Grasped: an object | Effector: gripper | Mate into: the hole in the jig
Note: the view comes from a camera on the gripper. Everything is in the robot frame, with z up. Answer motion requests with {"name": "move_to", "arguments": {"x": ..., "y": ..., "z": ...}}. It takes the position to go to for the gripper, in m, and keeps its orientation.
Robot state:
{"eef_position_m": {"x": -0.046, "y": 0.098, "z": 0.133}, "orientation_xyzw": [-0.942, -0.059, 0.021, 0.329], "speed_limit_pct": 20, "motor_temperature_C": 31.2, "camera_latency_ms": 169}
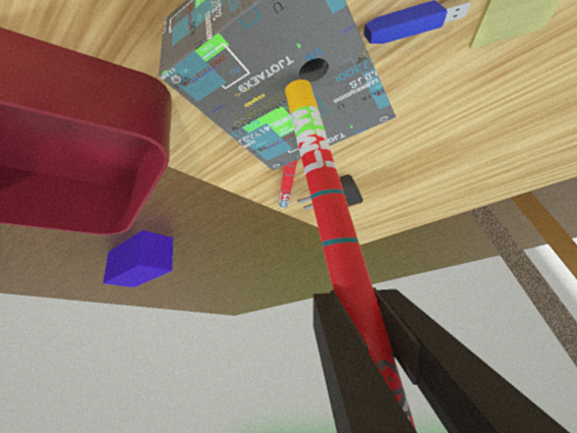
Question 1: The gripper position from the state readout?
{"x": -0.046, "y": 0.098, "z": 0.133}

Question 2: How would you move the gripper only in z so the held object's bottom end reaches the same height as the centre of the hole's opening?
{"name": "move_to", "arguments": {"x": -0.046, "y": 0.098, "z": 0.129}}

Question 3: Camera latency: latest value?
169 ms
